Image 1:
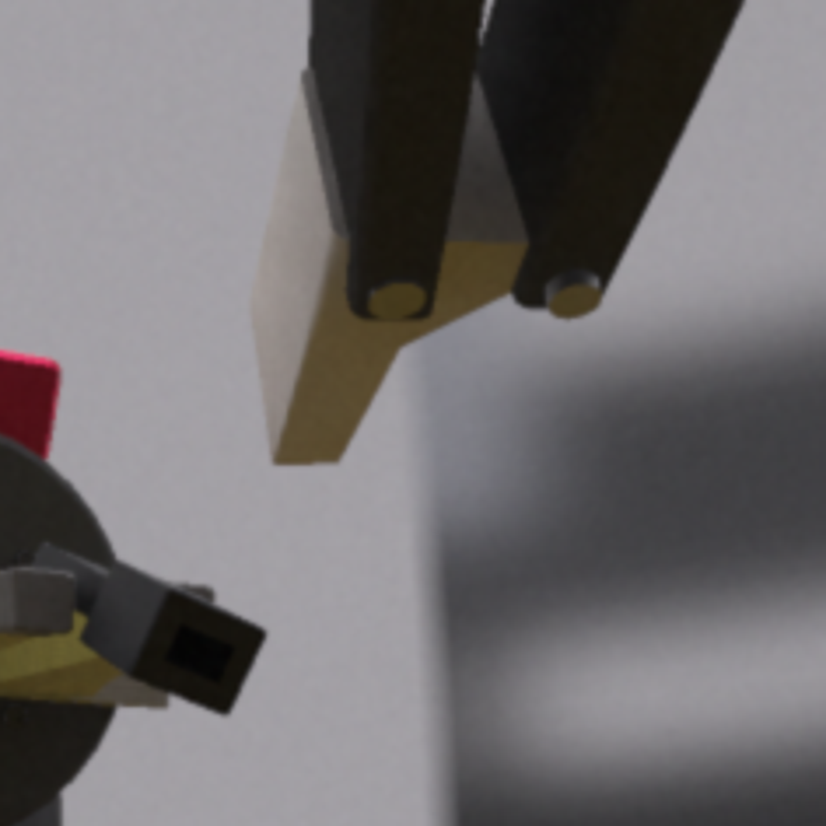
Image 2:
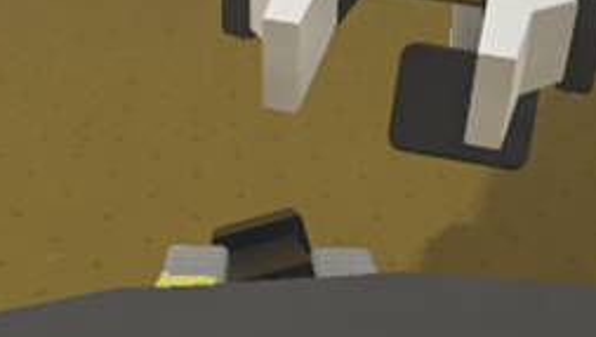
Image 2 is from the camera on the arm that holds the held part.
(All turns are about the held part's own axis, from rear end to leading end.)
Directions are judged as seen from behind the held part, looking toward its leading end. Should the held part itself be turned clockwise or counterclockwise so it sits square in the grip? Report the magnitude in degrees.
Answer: clockwise, 16.9°
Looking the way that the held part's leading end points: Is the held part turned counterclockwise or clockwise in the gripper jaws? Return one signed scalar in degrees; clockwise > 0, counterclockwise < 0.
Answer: -16.9
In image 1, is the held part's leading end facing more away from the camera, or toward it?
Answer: toward
